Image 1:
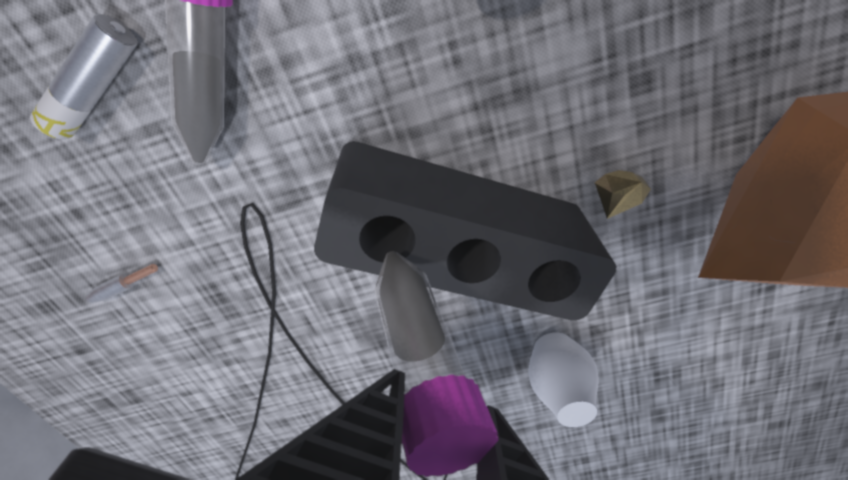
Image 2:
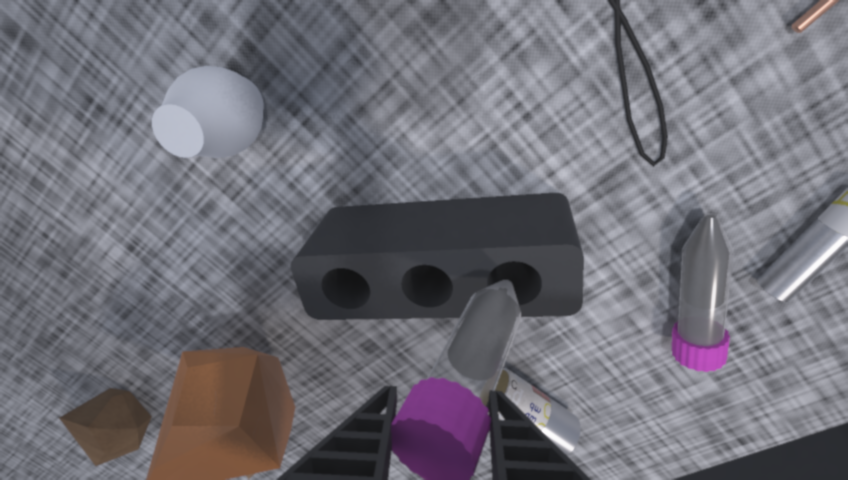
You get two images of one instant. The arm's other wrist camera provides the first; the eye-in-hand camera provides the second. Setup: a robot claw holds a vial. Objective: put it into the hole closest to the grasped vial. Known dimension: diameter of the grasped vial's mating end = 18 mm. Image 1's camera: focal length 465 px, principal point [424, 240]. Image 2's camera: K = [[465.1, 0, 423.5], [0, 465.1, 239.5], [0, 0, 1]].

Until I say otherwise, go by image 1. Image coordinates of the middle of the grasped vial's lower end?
[392, 256]
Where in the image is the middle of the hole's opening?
[387, 240]
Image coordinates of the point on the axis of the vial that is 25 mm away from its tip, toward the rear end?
[407, 305]
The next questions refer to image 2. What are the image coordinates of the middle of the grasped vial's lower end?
[506, 285]
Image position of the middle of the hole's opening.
[514, 284]
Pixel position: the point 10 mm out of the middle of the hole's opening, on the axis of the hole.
[514, 300]
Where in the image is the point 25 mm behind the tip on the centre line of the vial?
[487, 327]
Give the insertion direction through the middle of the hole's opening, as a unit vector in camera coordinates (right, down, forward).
[0.15, -0.50, 0.85]
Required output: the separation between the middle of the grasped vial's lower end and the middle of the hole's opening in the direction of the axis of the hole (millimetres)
4.7 mm
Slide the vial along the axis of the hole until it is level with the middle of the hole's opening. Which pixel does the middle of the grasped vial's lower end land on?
[506, 277]
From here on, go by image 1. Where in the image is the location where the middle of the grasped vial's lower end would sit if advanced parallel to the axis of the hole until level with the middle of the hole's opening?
[392, 248]
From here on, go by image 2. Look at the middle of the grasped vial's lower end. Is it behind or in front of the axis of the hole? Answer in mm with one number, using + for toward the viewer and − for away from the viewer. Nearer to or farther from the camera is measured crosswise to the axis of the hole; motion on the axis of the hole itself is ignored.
2.9
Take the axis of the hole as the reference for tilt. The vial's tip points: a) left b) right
b
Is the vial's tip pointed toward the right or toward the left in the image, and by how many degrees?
Toward the right, 14°
